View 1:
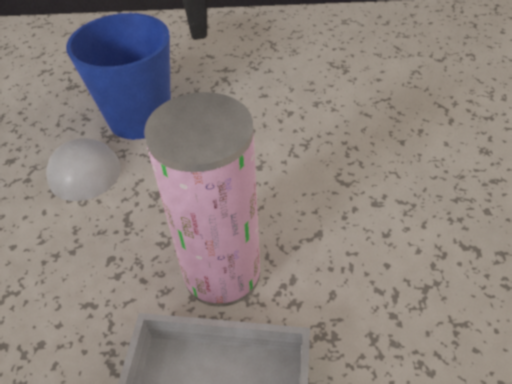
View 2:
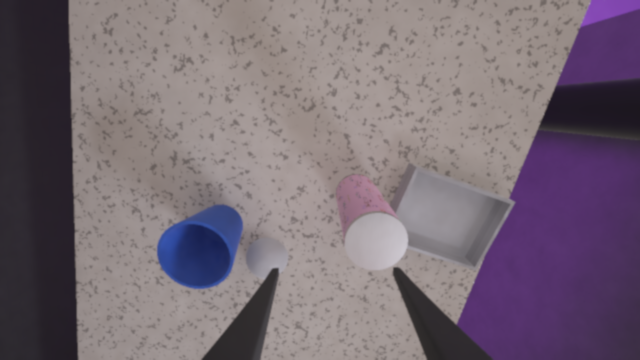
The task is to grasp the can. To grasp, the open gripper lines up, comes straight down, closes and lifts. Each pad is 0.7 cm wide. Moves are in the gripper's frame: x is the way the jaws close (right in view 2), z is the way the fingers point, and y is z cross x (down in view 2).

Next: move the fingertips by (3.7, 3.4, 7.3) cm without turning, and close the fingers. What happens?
It slips out as the fingers close.

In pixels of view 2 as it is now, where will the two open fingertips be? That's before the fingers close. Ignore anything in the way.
(331, 256) and (409, 256)
